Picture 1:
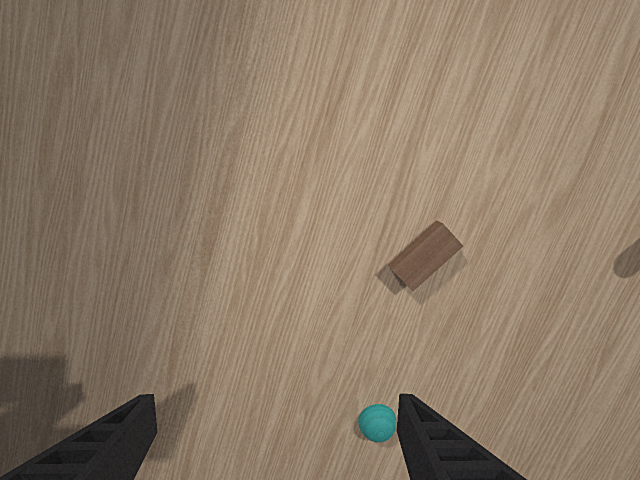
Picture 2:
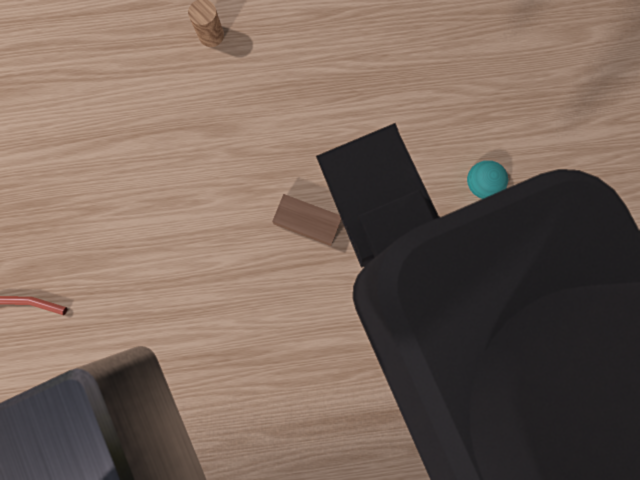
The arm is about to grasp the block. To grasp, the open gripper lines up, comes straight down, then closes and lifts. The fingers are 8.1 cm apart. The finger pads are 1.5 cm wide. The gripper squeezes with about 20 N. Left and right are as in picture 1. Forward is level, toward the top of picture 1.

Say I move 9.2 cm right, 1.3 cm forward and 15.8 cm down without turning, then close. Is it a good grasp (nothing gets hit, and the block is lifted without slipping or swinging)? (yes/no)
yes

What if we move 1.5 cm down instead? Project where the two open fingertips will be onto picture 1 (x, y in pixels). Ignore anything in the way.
[173, 385] and [388, 384]

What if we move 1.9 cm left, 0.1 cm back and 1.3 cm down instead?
[119, 392] and [339, 392]

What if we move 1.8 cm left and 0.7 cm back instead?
[104, 431] and [345, 430]

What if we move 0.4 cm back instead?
[157, 423] and [397, 422]

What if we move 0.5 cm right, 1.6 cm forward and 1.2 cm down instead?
[181, 350] and [407, 350]

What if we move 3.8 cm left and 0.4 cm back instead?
[40, 426] and [284, 425]
